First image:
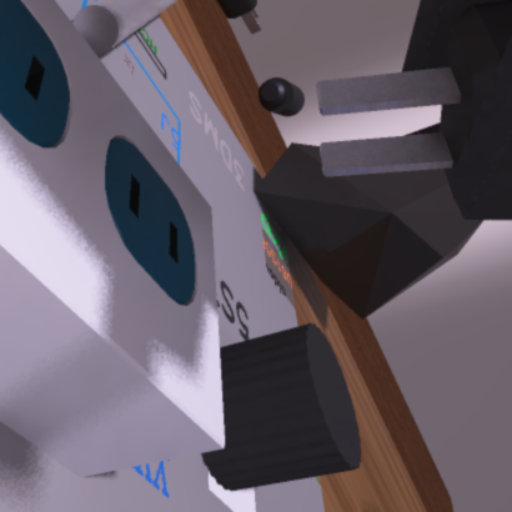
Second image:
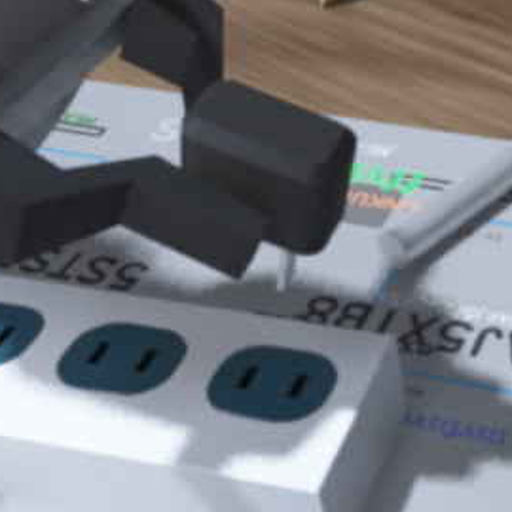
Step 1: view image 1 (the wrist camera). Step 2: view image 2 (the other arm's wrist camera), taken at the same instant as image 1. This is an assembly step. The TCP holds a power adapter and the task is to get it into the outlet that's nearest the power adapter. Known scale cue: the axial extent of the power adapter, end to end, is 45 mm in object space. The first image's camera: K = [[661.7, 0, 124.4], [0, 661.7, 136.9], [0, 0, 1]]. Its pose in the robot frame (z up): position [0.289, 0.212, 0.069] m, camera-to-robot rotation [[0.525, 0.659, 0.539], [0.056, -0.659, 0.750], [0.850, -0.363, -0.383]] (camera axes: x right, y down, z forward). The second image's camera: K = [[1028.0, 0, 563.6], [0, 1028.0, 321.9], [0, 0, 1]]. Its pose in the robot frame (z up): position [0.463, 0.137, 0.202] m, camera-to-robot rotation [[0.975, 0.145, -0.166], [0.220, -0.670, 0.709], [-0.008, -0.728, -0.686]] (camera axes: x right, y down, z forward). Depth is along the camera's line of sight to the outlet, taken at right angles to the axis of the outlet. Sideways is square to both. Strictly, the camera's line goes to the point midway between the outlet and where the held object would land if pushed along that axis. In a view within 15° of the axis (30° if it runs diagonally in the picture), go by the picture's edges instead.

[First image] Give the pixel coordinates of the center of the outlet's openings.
(154, 219)
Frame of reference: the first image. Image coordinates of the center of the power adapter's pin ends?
(319, 130)
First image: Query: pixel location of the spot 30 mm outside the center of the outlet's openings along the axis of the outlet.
(332, 154)
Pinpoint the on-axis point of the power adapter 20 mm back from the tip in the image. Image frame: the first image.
(461, 117)
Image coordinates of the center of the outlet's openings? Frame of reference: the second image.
(272, 381)
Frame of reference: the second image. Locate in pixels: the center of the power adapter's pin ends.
(257, 271)
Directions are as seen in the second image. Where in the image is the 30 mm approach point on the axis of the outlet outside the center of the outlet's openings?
(244, 286)
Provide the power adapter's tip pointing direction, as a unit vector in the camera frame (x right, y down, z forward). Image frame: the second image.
[-0.29, 0.60, 0.75]
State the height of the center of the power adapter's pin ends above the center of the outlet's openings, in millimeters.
29 mm
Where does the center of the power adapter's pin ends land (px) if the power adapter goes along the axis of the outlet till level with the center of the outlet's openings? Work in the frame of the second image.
(283, 363)
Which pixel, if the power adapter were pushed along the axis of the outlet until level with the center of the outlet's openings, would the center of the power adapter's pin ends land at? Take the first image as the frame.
(155, 192)
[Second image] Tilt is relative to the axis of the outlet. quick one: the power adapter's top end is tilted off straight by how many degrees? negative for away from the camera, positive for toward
+14.0°
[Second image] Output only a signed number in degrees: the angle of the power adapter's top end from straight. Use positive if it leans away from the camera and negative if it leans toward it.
-14.0
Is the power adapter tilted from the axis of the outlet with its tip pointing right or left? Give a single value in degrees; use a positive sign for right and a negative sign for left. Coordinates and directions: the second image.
-12.7
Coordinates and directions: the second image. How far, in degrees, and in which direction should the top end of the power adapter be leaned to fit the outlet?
12.7° to the left
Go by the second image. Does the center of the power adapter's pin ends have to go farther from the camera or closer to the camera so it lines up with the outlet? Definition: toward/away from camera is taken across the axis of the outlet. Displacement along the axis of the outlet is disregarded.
closer
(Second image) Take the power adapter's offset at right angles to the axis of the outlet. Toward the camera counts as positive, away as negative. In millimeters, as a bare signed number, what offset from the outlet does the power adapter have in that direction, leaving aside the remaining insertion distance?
-5
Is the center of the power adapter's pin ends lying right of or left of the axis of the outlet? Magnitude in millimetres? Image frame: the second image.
right, 3 mm
